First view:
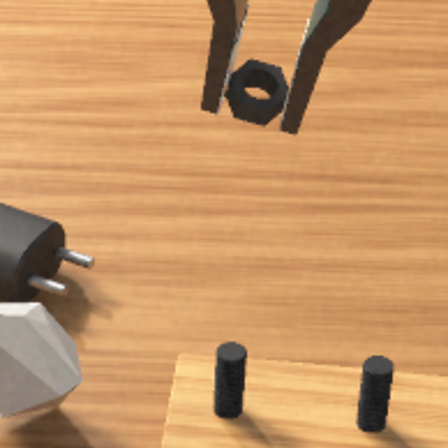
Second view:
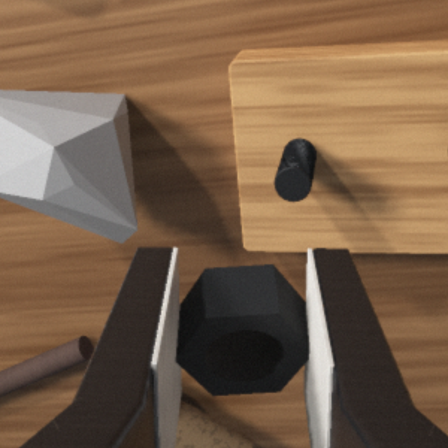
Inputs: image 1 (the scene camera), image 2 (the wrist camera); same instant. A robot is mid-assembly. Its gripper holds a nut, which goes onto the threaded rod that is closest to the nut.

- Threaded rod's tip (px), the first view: (231, 350)
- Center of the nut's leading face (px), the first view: (254, 101)
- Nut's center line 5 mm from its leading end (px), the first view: (257, 91)
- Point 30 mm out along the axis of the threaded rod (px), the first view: (236, 274)
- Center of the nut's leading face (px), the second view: (241, 304)
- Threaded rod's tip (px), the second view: (292, 185)
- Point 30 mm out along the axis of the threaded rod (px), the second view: (280, 237)
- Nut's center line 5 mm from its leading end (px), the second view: (243, 334)
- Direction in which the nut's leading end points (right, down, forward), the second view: [-0.04, -0.52, 0.85]
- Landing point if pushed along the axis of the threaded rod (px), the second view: (292, 130)
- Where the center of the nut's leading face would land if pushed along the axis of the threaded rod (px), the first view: (239, 322)
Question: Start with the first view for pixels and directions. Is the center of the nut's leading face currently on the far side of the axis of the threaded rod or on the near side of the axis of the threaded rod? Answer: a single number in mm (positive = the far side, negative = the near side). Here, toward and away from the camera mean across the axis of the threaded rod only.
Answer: +15
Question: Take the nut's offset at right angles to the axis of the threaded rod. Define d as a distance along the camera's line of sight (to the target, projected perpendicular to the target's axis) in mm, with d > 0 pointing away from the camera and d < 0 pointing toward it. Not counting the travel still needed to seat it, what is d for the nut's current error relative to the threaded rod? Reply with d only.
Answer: 15
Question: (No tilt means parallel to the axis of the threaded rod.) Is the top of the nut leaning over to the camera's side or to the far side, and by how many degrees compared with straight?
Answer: To the camera's side, 20 degrees.
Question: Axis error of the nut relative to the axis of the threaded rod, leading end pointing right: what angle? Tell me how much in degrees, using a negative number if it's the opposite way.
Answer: -10
